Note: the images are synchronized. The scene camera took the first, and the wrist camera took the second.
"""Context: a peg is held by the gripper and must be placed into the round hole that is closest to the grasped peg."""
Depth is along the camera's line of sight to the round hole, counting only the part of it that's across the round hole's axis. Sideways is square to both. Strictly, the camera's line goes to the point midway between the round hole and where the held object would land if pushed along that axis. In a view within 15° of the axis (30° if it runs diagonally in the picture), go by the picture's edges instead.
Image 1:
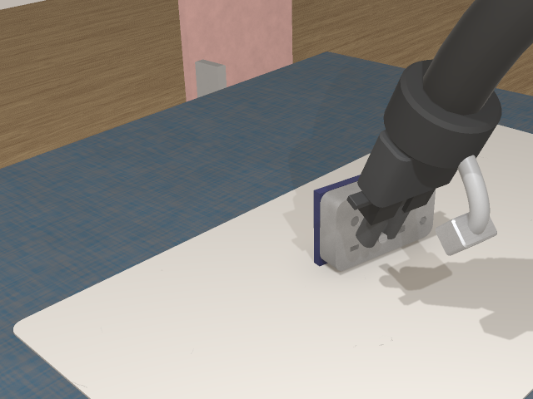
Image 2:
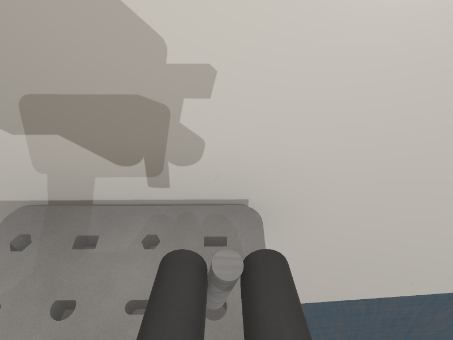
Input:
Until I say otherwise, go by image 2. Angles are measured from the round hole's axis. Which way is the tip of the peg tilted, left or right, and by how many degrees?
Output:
Left, 7.8 degrees
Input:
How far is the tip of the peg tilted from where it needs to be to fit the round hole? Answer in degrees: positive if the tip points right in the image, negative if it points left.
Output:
-7.8°
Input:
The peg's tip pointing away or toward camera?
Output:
away
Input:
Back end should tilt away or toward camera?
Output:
away
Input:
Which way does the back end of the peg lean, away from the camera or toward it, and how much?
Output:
Toward the camera, 7.0 degrees.
